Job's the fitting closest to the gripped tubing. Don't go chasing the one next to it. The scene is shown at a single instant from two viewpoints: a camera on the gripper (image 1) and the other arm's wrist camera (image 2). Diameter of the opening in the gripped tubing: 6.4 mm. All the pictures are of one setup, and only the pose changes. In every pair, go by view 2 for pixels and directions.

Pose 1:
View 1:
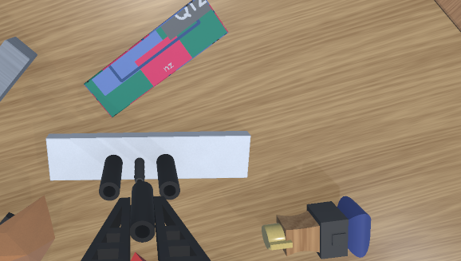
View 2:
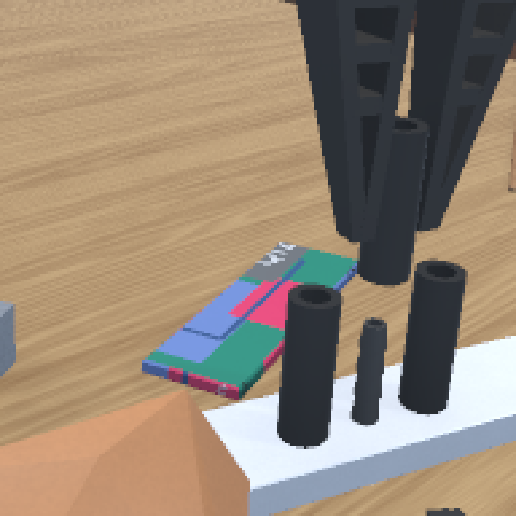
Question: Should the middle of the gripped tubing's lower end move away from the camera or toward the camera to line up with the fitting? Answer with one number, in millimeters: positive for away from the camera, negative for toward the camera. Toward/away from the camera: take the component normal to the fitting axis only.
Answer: -1.8

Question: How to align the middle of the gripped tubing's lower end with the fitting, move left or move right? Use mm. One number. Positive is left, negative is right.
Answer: 0.5

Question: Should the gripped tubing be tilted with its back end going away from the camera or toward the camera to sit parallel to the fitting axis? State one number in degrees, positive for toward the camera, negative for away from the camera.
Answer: -1
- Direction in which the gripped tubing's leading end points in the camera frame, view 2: [-0.05, 0.92, 0.40]

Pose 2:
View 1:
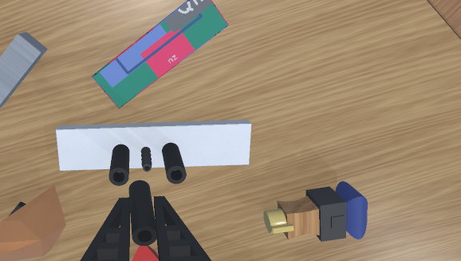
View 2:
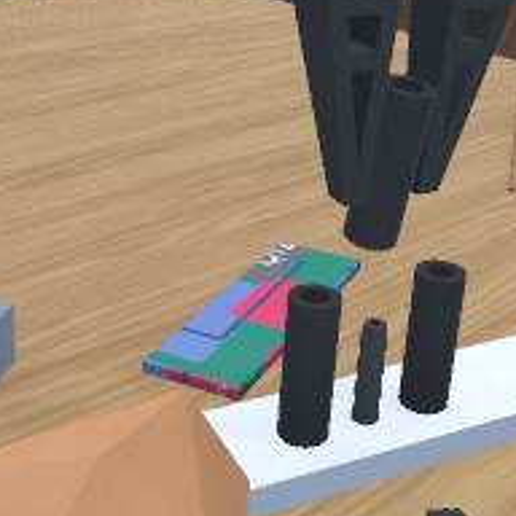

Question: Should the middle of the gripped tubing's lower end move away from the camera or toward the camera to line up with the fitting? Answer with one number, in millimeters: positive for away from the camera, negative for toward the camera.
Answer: 3.5

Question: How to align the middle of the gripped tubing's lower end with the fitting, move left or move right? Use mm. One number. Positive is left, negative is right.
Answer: -3.1

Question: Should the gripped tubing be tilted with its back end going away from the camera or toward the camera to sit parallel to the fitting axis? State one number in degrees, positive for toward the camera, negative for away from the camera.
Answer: -4
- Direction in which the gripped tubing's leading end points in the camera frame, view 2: [-0.17, 0.87, 0.47]
